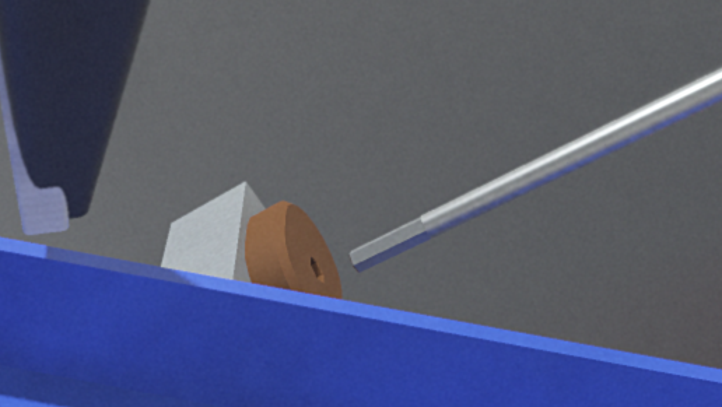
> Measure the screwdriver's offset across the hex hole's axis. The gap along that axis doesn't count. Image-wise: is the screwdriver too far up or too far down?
Too far down
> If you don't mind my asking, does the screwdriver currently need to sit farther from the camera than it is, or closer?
farther
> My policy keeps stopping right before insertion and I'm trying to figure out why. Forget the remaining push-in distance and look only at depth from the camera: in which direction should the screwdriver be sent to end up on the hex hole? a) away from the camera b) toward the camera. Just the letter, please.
a
